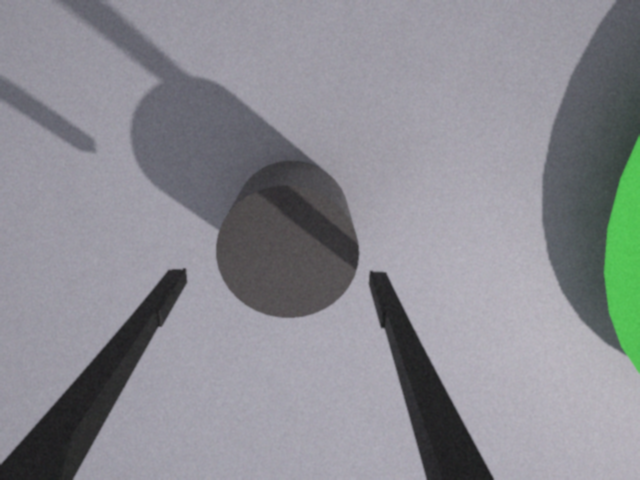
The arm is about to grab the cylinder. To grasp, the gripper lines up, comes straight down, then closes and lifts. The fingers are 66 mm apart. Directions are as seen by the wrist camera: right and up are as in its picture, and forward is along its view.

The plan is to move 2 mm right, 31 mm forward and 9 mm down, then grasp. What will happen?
It slips out as the fingers close.
